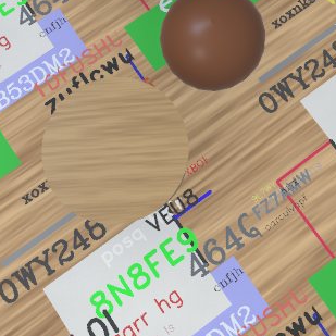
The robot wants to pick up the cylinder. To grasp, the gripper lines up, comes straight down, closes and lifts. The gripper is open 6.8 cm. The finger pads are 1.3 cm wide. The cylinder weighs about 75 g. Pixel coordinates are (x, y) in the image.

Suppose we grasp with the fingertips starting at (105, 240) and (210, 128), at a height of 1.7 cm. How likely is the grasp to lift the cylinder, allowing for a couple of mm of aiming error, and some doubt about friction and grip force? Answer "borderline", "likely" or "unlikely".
borderline
